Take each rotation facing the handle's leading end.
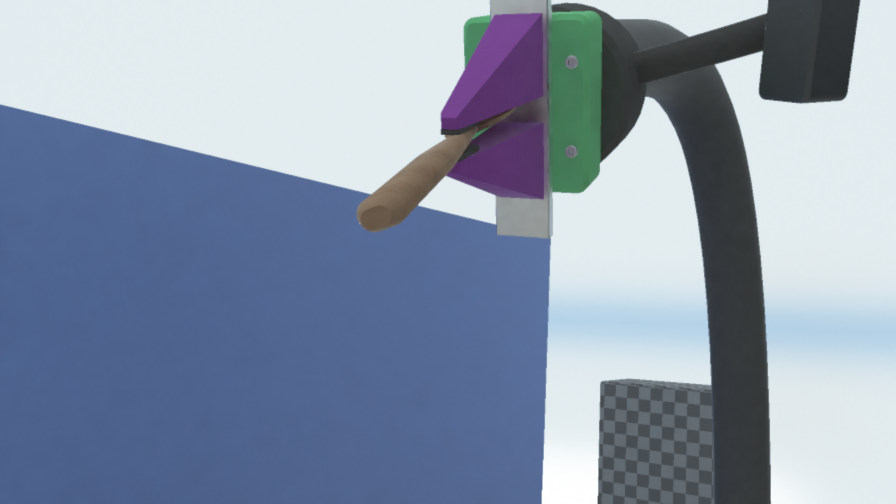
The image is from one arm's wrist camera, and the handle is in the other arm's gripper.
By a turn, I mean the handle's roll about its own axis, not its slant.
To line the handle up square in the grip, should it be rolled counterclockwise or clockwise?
clockwise
